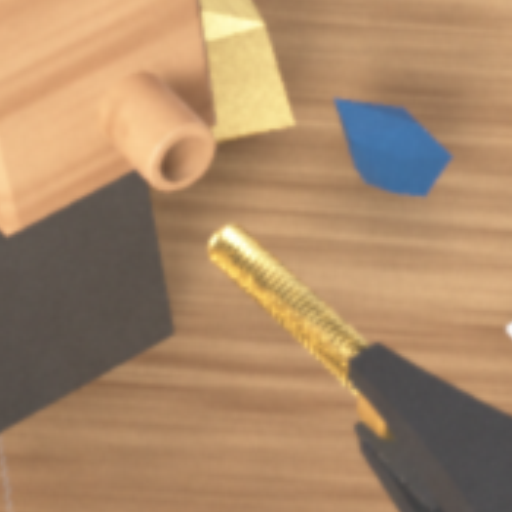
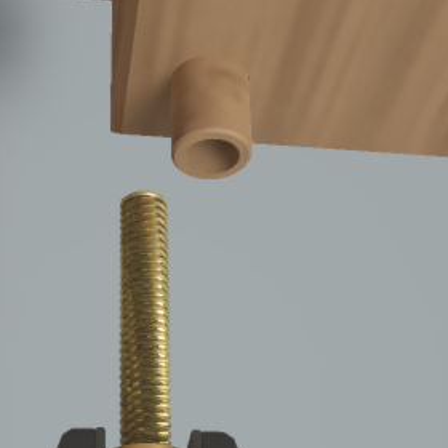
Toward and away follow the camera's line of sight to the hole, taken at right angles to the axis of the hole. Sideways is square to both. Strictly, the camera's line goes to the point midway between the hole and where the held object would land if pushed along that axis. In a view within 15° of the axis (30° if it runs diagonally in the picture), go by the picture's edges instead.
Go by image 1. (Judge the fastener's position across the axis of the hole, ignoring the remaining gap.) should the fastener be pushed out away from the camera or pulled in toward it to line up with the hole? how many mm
pulled in toward the camera, 7.9 mm

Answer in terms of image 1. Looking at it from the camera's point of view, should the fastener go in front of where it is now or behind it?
front

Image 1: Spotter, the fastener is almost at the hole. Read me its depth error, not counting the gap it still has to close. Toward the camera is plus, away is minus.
-7.9 mm

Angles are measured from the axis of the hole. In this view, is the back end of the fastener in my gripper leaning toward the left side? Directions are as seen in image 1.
No

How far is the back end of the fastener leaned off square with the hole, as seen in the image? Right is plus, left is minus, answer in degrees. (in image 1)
2°

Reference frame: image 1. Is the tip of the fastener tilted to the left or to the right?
The tip is tilted to the left.
